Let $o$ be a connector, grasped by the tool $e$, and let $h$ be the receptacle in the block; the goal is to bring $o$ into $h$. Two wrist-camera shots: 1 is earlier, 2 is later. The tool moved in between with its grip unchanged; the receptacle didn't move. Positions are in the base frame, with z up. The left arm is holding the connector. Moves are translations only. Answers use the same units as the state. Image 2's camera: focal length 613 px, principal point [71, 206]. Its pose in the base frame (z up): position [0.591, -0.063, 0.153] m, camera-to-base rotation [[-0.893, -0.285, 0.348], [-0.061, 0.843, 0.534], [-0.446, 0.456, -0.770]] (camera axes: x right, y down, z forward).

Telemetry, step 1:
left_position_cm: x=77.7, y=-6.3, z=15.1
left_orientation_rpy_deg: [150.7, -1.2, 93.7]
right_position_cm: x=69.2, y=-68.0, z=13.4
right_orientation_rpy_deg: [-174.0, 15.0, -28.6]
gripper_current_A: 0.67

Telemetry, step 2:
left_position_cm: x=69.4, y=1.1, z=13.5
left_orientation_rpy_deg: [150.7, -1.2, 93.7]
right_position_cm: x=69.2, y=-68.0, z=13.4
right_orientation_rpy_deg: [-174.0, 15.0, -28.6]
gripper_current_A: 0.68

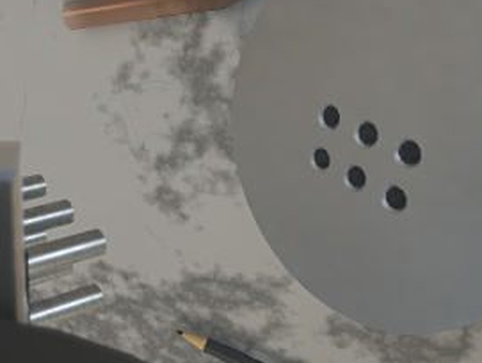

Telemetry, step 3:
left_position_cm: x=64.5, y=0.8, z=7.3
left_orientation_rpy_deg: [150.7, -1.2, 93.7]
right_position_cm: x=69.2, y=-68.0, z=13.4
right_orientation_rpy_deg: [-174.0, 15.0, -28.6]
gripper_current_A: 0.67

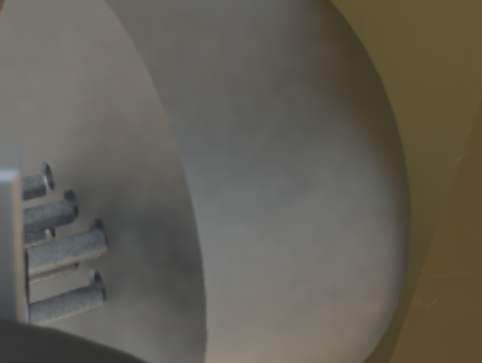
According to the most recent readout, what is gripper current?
0.67 A
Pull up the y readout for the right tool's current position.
-68.0 cm
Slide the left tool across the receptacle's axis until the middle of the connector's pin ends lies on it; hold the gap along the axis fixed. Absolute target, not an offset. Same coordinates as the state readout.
x=64.8, y=0.9, z=7.1
